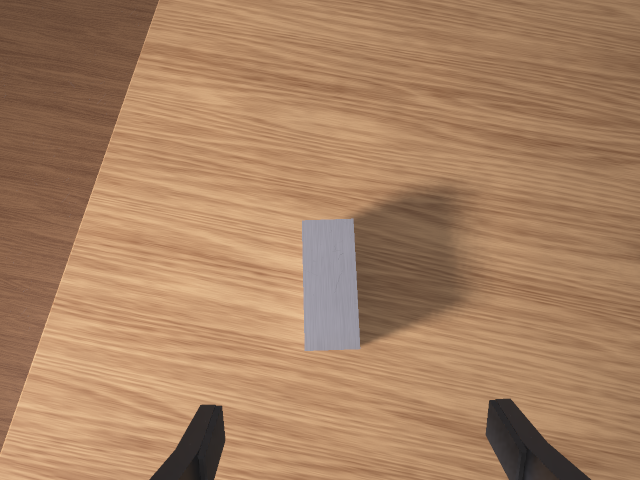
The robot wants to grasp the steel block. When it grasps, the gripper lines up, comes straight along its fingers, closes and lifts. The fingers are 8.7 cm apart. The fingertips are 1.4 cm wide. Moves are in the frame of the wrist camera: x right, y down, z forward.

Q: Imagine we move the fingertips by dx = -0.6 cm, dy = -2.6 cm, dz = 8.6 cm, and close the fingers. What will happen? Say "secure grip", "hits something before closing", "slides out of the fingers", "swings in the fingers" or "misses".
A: misses

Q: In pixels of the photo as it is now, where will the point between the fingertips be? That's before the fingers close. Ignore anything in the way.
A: [331, 302]

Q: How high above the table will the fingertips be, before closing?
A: 4.7 cm

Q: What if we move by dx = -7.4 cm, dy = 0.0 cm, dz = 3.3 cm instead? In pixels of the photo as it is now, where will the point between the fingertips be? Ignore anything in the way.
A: [167, 385]

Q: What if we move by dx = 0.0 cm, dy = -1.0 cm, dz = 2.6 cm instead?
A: [349, 365]
